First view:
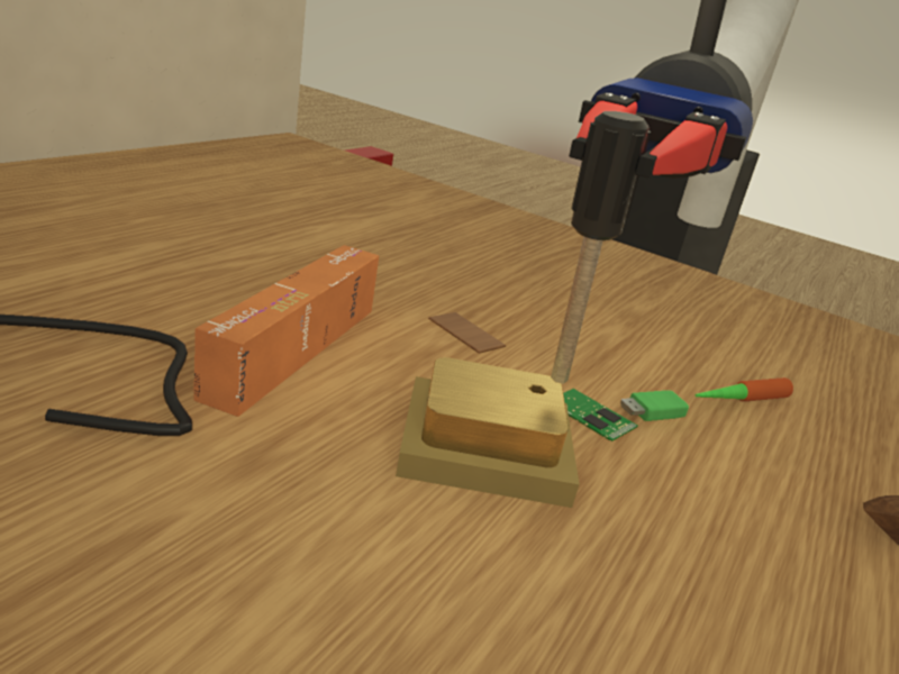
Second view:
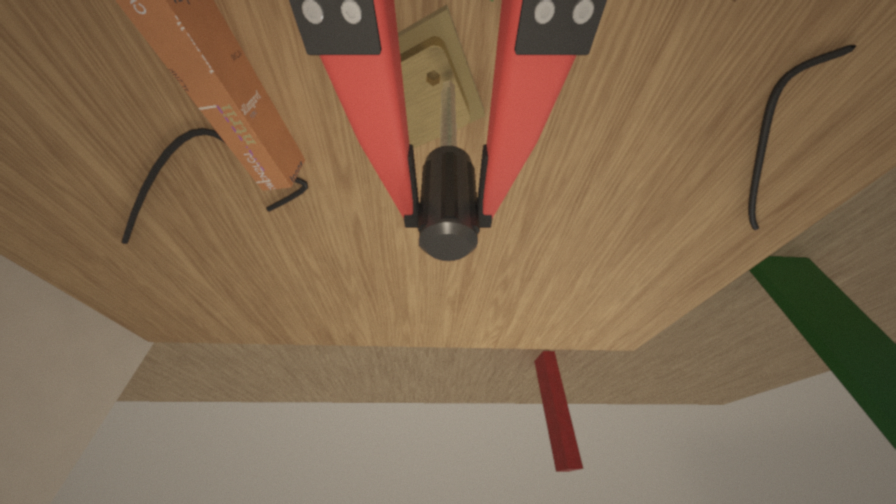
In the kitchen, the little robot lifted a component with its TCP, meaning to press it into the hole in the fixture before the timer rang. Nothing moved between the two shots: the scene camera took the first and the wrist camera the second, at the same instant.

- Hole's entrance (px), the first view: (537, 389)
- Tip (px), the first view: (559, 379)
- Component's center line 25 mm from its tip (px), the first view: (569, 338)
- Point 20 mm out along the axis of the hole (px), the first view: (546, 356)
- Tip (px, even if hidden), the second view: (448, 86)
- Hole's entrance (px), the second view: (433, 78)
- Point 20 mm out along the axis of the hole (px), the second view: (432, 91)
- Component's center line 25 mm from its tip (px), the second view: (448, 105)
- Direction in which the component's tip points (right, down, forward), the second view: [0.00, -0.80, 0.60]
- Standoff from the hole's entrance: 11 mm
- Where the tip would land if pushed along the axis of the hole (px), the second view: (448, 80)
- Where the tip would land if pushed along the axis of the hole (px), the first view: (554, 397)
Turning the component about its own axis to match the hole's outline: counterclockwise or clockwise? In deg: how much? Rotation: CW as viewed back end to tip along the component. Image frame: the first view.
4° counterclockwise
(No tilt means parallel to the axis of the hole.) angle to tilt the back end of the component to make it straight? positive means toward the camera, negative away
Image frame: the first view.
-3°
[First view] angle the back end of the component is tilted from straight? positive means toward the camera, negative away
+3°
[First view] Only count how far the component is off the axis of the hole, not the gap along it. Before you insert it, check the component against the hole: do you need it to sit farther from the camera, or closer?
Farther
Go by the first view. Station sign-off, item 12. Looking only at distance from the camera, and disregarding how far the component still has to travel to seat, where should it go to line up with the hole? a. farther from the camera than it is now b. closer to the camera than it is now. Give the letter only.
a
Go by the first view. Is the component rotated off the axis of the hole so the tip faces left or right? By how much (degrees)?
1° right
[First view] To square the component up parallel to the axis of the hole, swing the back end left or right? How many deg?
1° right
